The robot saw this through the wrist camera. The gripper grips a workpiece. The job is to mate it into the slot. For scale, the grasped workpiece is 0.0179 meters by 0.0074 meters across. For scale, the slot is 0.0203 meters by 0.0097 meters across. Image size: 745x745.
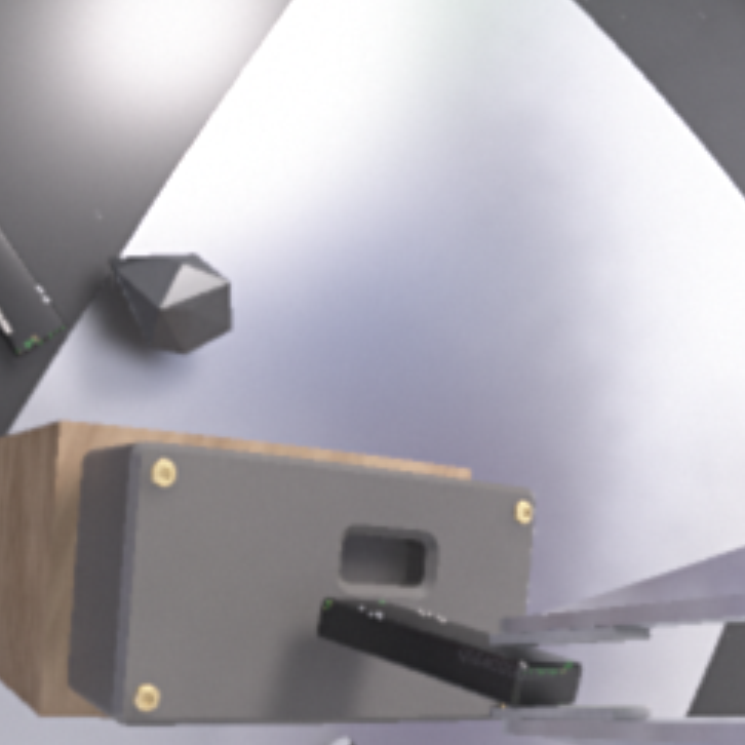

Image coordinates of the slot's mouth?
(389, 562)
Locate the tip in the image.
(351, 617)
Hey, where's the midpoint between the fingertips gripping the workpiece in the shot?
(509, 676)
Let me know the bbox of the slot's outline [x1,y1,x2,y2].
[343, 533, 432, 589]
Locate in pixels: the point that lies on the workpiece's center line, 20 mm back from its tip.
(428, 644)
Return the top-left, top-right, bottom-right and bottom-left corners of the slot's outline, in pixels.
(347, 533), (432, 540), (428, 589), (343, 584)
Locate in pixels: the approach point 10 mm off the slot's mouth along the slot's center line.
(419, 565)
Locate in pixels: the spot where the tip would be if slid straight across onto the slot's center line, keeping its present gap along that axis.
(399, 563)
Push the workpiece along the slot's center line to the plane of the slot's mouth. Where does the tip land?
(341, 615)
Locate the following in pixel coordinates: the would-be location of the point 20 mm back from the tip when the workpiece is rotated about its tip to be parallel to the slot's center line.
(412, 631)
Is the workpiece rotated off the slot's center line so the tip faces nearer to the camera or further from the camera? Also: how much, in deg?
12.3° nearer
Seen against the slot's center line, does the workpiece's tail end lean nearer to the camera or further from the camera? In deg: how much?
12.3° further
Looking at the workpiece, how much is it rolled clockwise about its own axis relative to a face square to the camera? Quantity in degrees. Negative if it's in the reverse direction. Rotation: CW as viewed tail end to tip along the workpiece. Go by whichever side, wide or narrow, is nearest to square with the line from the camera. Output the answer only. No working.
-10.9
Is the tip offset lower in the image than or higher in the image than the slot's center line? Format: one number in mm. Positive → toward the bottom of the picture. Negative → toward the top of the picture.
+11.6
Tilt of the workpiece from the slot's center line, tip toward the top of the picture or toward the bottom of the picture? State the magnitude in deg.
4.8° up
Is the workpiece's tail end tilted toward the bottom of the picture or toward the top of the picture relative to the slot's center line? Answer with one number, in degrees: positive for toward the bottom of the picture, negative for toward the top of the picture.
+4.8
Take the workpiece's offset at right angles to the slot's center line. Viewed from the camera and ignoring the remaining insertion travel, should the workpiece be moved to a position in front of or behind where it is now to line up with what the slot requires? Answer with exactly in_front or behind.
behind
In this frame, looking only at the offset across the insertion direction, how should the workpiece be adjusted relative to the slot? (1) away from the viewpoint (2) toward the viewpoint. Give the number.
1
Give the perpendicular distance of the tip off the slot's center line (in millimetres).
14.7
